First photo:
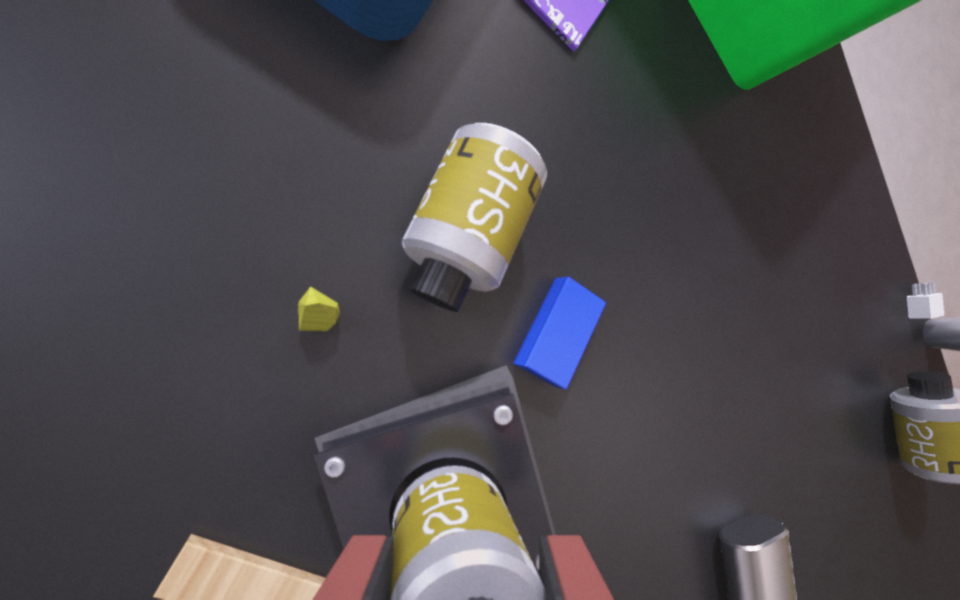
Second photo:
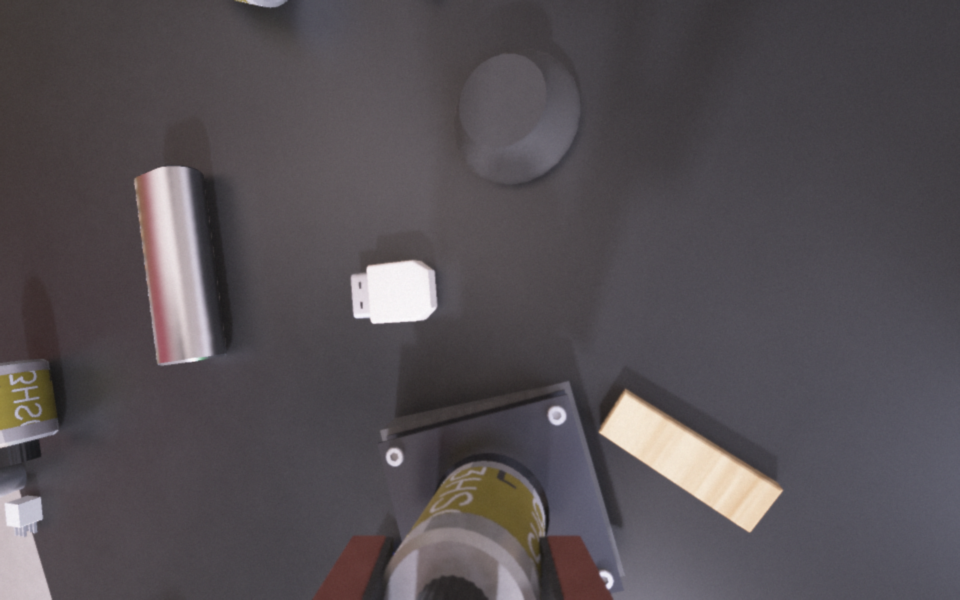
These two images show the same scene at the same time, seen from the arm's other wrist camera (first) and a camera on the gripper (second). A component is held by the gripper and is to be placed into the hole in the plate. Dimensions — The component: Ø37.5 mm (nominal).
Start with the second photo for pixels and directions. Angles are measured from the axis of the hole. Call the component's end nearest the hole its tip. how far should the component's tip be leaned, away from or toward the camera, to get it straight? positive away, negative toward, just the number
+2°
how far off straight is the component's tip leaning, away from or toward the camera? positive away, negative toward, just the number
-2°
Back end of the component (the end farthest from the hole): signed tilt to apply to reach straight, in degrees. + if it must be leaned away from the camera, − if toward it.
-2°
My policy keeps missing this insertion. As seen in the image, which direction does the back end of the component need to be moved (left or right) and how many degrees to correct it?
Right, 4 degrees
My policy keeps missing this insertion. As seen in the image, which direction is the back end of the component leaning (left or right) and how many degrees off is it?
Left, 4 degrees
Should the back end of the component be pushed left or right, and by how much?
Right, 4°
